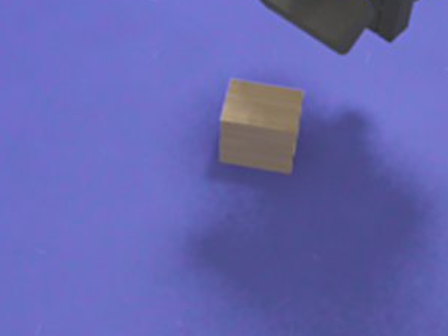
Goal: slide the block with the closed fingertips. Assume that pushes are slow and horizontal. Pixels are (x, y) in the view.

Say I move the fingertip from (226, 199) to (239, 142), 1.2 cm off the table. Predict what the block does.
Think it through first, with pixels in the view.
In the view, it goes mostly up.
The center of mass is at (260, 126). Projected to the push's height, it's at (260, 135).
The push's line passes left of the center of mass.
Pushing up, left of the center of mass, turns it clockwise.
Answer: It slides, and turns clockwise by about 30° (seen from above).
